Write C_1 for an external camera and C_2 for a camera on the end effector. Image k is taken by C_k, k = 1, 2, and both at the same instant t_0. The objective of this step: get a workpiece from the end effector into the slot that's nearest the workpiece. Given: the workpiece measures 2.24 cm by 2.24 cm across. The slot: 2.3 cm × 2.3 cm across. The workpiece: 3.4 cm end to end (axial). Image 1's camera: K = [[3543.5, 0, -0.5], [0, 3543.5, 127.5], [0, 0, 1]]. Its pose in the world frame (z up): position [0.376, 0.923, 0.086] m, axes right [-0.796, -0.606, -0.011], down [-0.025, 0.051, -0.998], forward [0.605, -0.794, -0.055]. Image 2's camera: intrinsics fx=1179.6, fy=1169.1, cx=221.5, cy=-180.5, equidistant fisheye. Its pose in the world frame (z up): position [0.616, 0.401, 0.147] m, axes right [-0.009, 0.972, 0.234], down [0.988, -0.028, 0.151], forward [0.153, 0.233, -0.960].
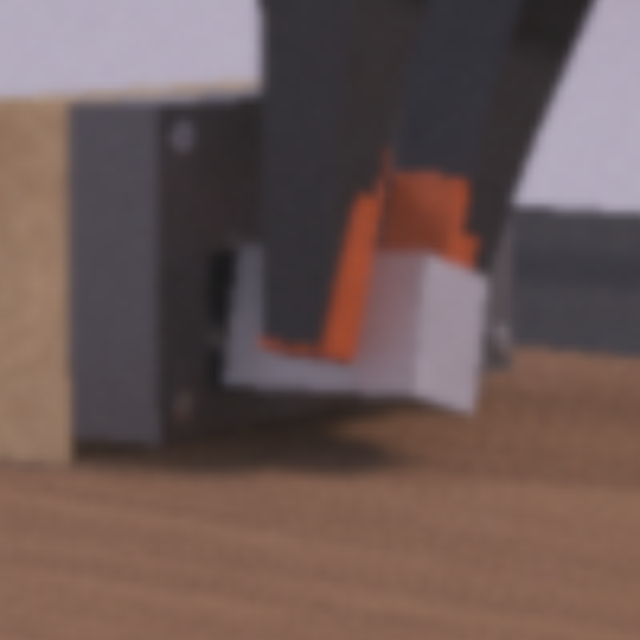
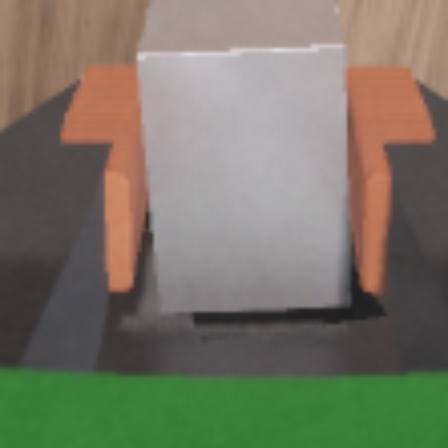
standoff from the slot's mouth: 2.2 mm
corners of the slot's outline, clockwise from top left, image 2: (163, 248), (328, 229), (388, 315), (201, 341)
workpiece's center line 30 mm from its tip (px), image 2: (242, 47)
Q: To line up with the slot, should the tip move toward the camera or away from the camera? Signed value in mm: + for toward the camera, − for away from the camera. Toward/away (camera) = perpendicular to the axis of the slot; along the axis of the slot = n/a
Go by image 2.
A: +0.9
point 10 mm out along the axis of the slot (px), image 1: (298, 320)
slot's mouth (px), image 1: (246, 317)
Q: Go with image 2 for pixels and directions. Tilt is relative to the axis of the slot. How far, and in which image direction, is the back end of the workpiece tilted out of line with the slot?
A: 4° to the left
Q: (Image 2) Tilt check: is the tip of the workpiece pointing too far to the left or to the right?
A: right
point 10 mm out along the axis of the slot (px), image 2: (272, 214)
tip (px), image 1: (263, 326)
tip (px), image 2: (255, 263)
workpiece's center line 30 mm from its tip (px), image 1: (428, 334)
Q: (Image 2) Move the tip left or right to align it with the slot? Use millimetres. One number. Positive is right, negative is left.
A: +2.0
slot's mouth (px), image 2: (270, 281)
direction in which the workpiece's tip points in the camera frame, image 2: [0.06, 0.98, 0.18]
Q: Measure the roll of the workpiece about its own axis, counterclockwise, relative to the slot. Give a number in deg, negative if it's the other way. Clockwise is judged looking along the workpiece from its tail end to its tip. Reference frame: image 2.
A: -15
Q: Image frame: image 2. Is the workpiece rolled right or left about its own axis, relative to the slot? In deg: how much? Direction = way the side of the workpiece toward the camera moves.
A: left, 15°
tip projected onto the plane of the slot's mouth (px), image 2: (254, 277)
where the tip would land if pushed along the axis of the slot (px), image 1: (252, 325)
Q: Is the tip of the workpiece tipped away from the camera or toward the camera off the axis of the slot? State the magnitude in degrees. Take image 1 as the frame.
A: toward, 4°
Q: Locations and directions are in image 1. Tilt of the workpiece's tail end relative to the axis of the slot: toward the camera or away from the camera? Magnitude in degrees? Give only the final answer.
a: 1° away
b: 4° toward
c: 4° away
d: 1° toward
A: c
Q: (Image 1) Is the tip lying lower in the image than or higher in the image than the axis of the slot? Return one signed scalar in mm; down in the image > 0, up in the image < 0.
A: +1.2
